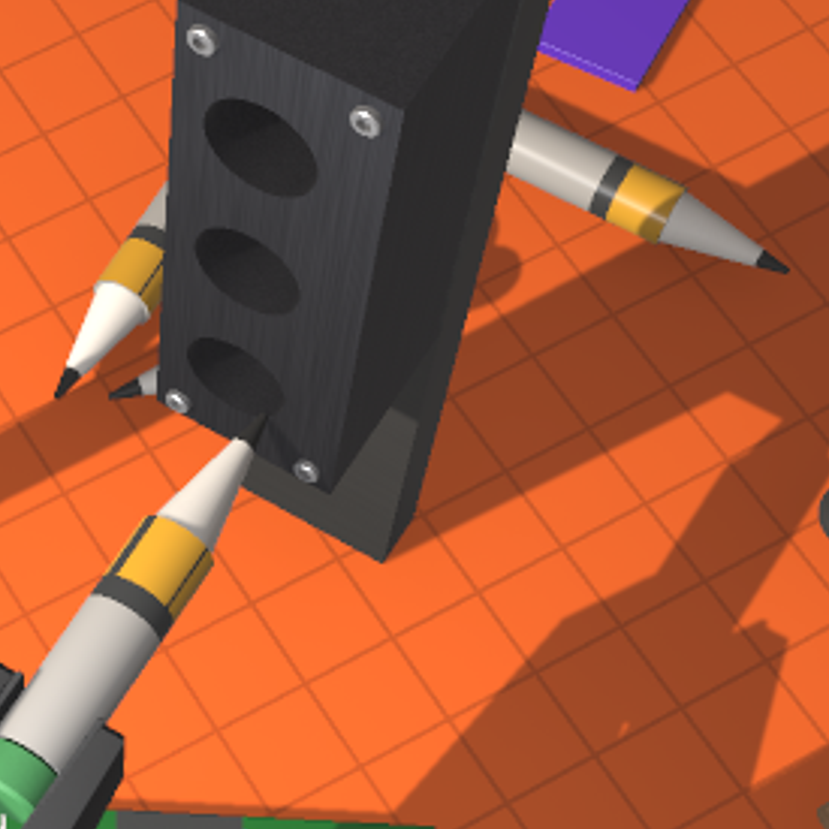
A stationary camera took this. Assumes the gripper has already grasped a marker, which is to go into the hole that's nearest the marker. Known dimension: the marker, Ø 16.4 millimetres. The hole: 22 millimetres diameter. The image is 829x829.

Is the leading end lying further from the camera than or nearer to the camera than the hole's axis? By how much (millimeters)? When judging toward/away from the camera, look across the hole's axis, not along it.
further, 6 mm
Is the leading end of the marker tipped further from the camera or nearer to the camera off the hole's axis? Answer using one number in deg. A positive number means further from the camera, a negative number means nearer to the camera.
-2
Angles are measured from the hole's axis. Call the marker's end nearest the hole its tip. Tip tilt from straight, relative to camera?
2° toward the camera.
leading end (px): (264, 416)
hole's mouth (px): (235, 377)
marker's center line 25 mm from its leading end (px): (197, 513)
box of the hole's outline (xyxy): [187, 337, 284, 416]
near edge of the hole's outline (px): (251, 354)
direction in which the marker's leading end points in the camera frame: [0.55, -0.78, 0.30]
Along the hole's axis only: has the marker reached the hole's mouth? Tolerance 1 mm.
yes
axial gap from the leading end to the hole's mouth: 0 mm
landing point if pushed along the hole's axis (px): (265, 415)
